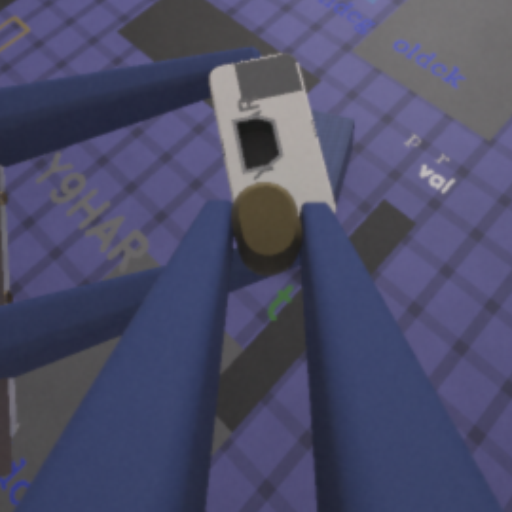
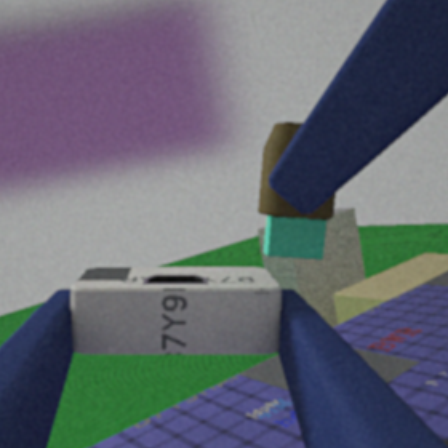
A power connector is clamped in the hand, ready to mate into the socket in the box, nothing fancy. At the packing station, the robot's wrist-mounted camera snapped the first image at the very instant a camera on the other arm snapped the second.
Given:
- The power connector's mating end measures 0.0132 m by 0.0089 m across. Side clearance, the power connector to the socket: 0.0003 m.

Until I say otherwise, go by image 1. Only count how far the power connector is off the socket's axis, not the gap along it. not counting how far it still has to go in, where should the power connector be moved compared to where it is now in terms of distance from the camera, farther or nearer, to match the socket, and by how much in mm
farther, 28 mm
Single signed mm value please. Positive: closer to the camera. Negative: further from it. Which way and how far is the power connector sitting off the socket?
28
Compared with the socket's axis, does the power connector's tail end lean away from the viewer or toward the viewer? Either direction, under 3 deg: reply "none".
toward
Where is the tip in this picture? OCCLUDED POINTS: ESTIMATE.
(266, 241)
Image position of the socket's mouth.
(258, 142)
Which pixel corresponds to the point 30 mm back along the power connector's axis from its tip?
(266, 221)
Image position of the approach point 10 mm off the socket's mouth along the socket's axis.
(256, 128)
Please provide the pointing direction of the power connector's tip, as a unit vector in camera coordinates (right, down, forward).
[0.00, 0.33, 0.94]
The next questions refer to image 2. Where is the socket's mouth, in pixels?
(175, 279)
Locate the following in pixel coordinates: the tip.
(291, 255)
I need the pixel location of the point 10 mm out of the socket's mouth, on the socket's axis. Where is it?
(175, 240)
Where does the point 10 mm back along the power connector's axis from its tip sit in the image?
(294, 214)
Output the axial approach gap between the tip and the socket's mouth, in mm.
7 mm
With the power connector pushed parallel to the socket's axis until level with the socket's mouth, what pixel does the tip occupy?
(290, 282)
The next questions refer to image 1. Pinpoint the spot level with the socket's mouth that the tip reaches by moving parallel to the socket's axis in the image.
(267, 246)
